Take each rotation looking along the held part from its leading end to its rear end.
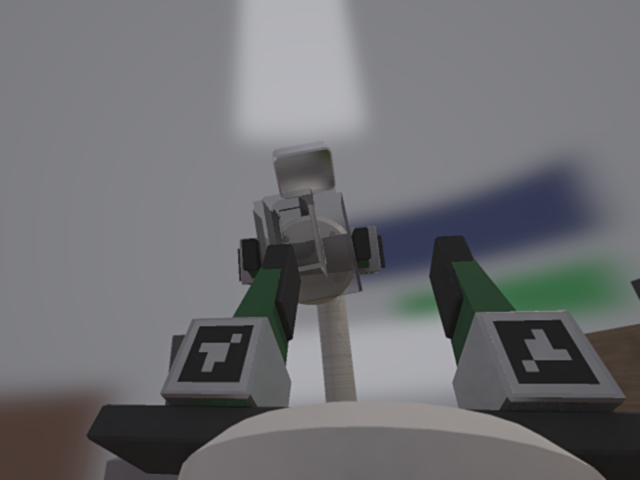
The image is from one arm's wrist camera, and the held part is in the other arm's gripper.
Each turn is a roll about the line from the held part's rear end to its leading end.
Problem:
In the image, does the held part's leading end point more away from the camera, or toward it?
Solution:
toward

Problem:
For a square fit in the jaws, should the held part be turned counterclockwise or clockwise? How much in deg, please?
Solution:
clockwise, 5.5°
